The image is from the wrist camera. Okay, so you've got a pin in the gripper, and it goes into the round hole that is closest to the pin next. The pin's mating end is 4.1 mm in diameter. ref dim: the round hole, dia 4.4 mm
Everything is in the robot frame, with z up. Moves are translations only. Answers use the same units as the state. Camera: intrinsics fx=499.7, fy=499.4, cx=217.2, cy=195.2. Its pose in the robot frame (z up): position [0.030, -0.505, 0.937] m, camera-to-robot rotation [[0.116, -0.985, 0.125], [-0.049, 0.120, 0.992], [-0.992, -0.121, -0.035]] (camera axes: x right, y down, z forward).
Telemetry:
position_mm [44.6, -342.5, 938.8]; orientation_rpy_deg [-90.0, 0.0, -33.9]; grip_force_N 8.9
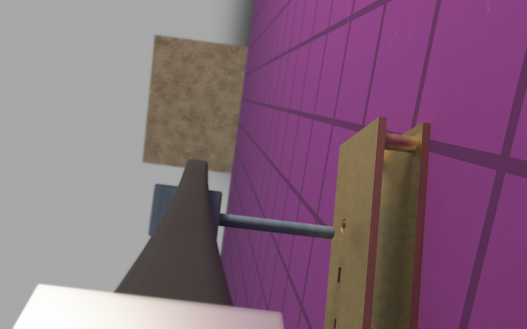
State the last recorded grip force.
8.9 N
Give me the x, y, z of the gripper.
[44.6, -342.5, 938.8]
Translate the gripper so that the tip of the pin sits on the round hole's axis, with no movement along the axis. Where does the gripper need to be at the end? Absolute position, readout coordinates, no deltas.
[47.8, -338.3, 938.8]
